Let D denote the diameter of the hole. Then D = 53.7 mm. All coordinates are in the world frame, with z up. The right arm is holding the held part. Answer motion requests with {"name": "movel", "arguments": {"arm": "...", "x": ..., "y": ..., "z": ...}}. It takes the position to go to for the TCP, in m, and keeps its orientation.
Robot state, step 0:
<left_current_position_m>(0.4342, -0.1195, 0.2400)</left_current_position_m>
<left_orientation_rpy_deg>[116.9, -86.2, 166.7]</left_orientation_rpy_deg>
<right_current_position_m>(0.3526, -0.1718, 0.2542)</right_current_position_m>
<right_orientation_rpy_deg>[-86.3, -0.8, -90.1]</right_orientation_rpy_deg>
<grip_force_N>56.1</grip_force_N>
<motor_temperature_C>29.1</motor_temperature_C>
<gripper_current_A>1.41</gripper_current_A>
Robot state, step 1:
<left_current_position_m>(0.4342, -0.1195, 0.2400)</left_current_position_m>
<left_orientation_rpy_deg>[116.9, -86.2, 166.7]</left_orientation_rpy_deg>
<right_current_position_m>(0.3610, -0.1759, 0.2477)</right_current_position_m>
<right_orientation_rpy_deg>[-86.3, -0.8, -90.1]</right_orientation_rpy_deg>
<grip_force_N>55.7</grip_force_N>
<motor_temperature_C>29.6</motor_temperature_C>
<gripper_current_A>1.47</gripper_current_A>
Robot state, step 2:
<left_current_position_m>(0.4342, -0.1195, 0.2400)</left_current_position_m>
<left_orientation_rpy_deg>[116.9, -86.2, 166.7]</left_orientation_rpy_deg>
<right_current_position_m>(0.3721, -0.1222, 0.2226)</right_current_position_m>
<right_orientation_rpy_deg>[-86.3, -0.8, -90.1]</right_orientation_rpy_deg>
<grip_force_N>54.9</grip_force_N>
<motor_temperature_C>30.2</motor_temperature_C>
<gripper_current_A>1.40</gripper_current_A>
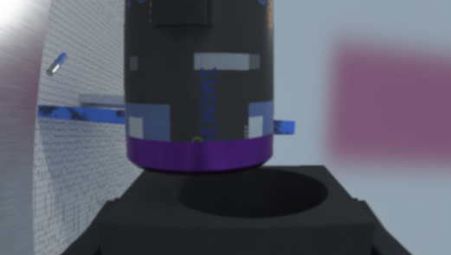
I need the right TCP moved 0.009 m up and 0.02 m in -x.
{"name": "movel", "arguments": {"arm": "right", "x": 0.3521, "y": -0.1222, "z": 0.2316}}
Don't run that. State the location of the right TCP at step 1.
(0.3610, -0.1759, 0.2477)
